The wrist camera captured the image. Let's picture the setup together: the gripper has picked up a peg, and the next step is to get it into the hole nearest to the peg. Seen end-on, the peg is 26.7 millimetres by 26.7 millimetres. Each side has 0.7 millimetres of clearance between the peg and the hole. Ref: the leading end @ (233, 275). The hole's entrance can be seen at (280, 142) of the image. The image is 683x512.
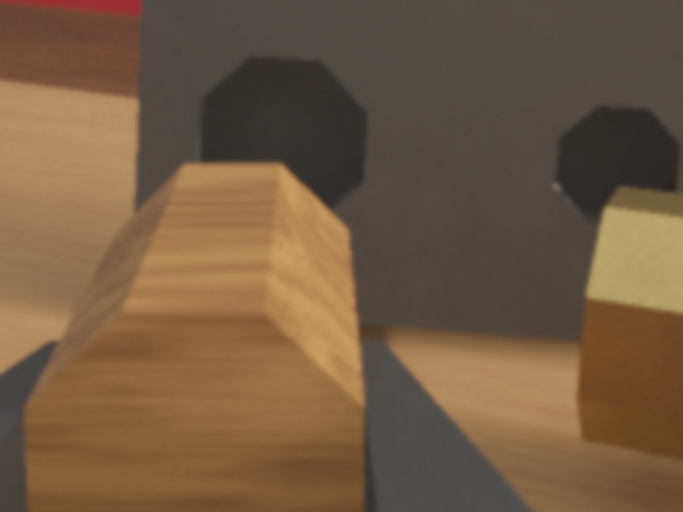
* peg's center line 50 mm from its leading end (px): (198, 457)
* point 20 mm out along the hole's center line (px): (269, 169)
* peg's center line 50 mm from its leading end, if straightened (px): (158, 457)
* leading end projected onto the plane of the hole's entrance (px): (283, 152)
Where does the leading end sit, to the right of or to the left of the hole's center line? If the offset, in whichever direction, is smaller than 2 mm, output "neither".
neither
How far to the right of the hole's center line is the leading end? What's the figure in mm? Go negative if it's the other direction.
1
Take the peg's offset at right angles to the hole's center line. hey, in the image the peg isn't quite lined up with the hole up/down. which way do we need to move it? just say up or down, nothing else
up
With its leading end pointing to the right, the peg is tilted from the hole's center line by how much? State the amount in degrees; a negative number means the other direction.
-3.7
